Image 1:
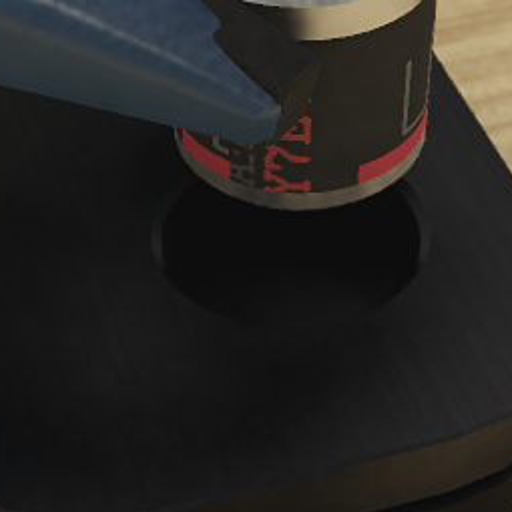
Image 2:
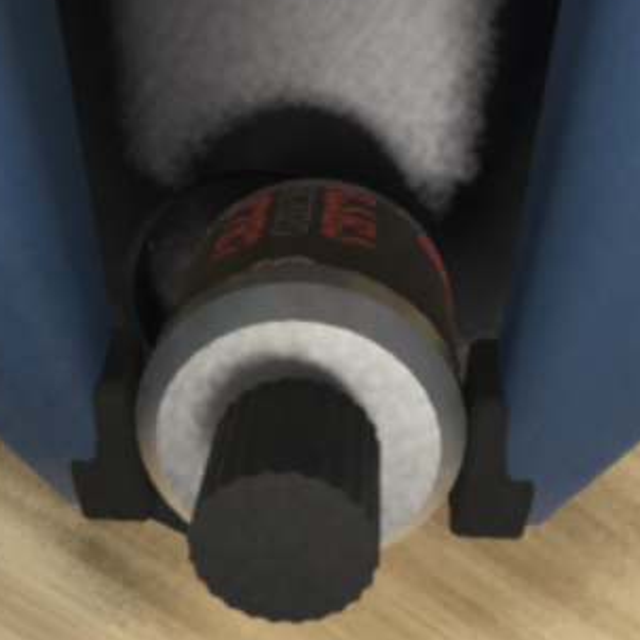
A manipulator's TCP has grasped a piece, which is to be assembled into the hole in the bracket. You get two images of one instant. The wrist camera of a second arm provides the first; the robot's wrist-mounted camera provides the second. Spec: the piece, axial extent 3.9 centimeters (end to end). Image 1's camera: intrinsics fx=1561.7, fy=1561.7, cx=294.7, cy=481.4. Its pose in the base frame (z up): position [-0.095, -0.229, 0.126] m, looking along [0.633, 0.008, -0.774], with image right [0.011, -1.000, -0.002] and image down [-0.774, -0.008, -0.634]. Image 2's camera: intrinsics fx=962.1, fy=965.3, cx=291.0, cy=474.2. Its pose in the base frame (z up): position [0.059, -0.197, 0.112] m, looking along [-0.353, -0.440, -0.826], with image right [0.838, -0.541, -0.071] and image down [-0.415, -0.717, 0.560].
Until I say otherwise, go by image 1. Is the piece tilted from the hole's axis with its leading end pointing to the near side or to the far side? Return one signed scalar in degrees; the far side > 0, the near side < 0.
1

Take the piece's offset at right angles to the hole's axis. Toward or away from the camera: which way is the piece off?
Away from the camera

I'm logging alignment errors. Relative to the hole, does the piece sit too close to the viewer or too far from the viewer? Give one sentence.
It sits too far from the viewer.

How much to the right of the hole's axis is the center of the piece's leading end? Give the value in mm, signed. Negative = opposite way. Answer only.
0.9

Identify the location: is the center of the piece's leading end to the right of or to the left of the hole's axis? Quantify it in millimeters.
right, 0.9 mm
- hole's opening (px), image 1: (290,229)
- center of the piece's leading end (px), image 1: (299,140)
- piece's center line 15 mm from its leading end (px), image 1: (300,15)
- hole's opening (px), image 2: (257,306)
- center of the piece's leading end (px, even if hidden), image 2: (317,302)
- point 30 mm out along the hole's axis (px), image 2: (219,463)
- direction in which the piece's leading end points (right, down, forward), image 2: [0.08, -0.57, 0.82]
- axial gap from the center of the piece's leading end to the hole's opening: 5.7 mm
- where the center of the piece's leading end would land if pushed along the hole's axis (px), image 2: (320,279)
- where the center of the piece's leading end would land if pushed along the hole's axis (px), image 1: (299,183)

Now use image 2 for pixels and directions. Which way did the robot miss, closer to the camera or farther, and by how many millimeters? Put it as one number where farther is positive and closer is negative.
-4.3 mm

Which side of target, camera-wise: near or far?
Near.
